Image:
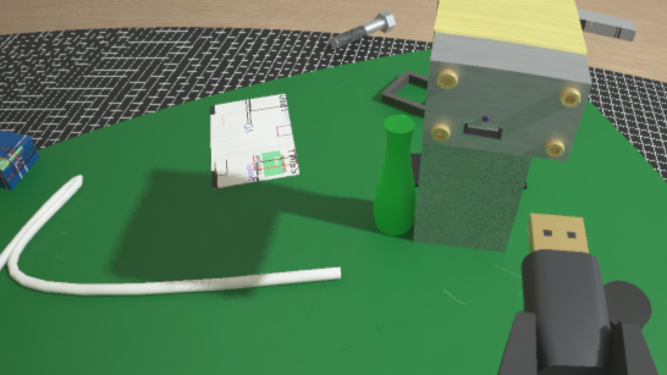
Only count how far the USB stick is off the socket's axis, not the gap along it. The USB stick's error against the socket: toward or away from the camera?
Toward
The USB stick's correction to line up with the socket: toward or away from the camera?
Away
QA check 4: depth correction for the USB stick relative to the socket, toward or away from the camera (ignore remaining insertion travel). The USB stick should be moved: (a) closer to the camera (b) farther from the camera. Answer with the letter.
b
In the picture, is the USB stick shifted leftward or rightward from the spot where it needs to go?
It's shifted rightward.
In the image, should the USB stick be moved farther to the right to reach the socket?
No
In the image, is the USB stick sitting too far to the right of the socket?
Yes
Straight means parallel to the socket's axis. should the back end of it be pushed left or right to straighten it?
left
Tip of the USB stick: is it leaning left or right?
Left.
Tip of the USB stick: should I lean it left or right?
Right.
